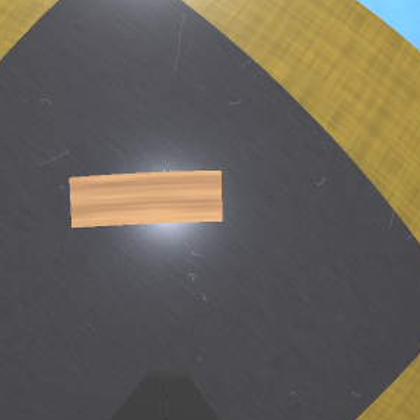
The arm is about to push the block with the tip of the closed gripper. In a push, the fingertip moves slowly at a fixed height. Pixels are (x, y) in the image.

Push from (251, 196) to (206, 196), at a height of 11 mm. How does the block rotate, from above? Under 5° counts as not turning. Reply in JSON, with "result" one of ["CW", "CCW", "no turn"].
{"result": "no turn"}
